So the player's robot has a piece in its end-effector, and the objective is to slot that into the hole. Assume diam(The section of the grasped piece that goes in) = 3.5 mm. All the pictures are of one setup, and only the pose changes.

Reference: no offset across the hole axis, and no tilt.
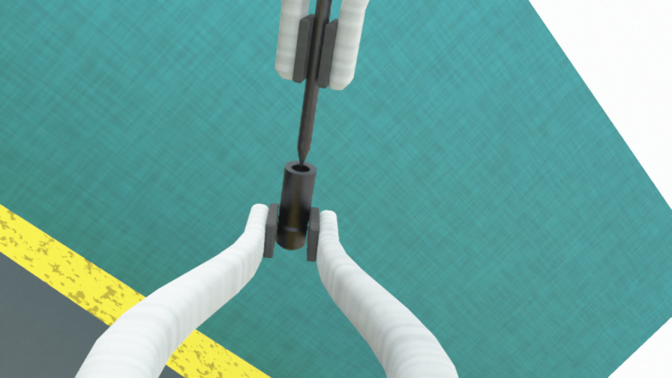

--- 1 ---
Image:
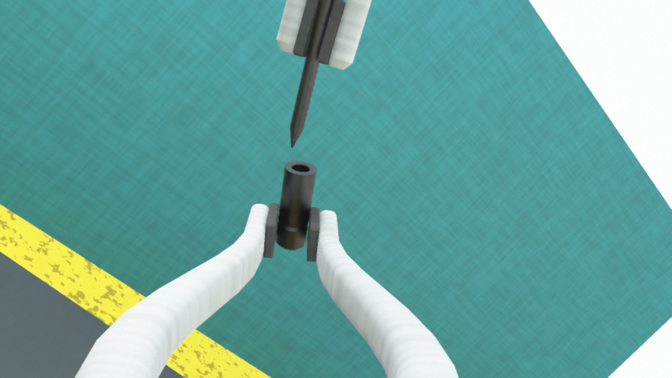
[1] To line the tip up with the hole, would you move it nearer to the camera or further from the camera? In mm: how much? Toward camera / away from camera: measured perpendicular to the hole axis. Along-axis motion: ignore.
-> 0 mm
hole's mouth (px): [300, 167]
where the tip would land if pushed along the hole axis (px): [289, 166]
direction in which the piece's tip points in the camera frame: [-0.25, 0.89, 0.37]

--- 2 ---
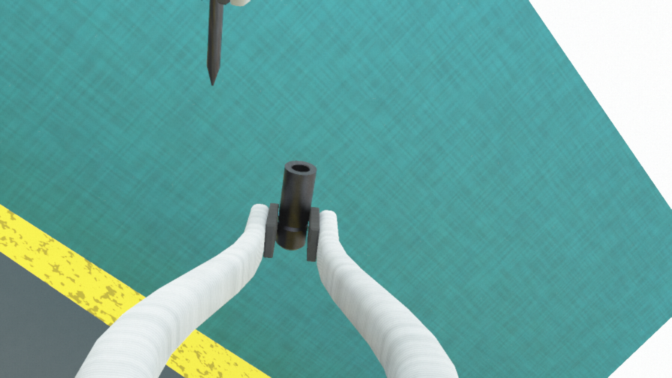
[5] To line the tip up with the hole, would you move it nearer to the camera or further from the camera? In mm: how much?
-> nearer, 17 mm
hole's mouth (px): [300, 167]
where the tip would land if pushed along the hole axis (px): [210, 133]
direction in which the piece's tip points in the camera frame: [-0.16, 0.88, 0.45]

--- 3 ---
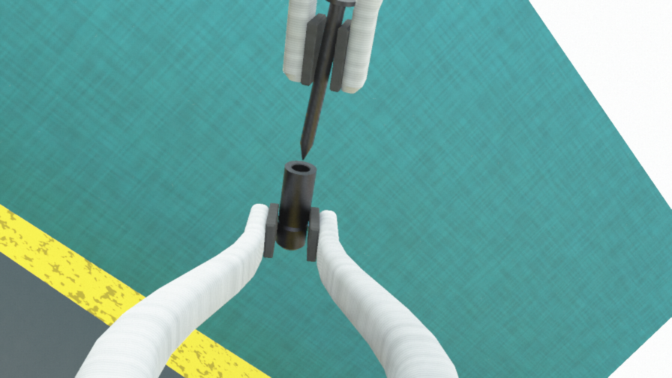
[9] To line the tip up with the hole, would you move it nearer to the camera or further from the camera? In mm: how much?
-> nearer, 2 mm
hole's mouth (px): [300, 167]
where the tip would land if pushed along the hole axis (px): [302, 164]
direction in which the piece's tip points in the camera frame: [-0.22, 0.77, 0.60]

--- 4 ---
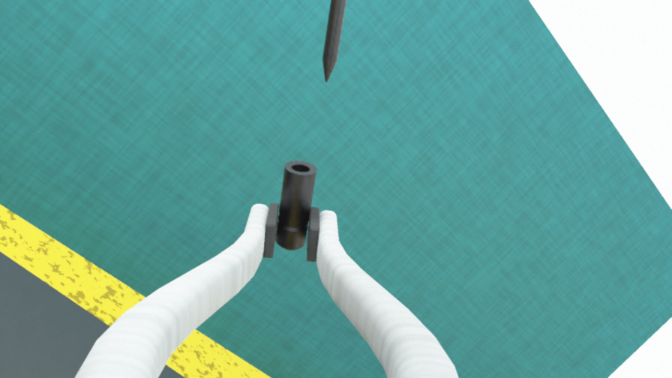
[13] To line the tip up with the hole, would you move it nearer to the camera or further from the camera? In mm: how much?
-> nearer, 2 mm
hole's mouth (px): [300, 167]
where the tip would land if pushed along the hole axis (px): [313, 166]
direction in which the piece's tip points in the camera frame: [-0.16, 0.88, 0.45]
